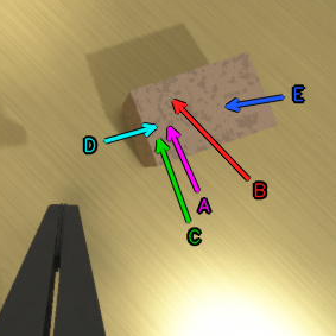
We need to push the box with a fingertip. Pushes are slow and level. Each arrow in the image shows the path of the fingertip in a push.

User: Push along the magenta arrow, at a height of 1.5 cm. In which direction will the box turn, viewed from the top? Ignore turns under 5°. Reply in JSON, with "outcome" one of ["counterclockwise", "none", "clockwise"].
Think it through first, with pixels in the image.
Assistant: The push goes from (197, 190) to (169, 128).
In the image, it goes mostly up.
The center of mass is at (190, 114).
The push's line passes left of the center of mass.
Pushing up, left of the center of mass, turns it clockwise.
Answer: {"outcome": "clockwise"}
